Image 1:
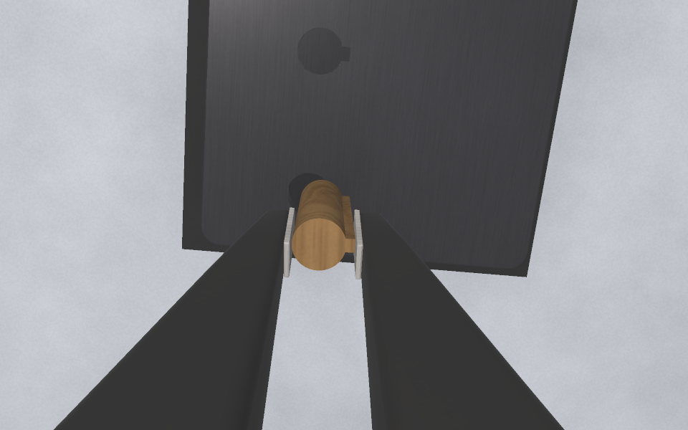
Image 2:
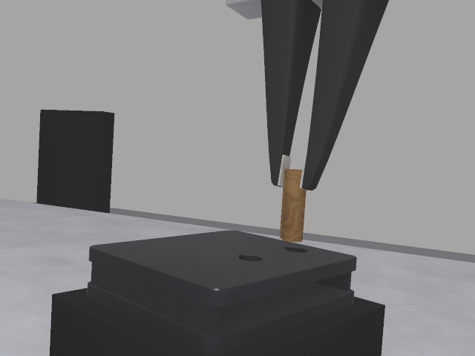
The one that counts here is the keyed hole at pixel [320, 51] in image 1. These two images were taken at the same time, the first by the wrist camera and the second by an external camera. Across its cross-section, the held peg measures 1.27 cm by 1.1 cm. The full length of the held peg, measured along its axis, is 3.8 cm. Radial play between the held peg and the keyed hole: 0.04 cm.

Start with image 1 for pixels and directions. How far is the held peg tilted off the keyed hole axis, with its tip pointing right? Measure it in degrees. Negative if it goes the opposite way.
0
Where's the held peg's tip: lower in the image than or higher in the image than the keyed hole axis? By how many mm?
Lower, 37.6 mm
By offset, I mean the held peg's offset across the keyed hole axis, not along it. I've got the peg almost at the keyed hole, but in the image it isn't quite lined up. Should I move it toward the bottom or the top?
top
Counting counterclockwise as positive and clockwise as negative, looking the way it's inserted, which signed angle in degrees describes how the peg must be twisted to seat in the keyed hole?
-3°
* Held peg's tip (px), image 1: (321, 200)
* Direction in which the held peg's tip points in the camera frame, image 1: [-0.02, -0.26, 0.97]
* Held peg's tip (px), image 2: (292, 240)
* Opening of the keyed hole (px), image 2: (250, 258)
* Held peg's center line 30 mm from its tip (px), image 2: (296, 184)
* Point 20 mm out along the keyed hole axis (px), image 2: (253, 216)
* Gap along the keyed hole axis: 4.7 mm
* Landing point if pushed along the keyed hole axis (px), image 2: (291, 248)
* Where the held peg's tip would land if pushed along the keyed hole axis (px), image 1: (321, 196)
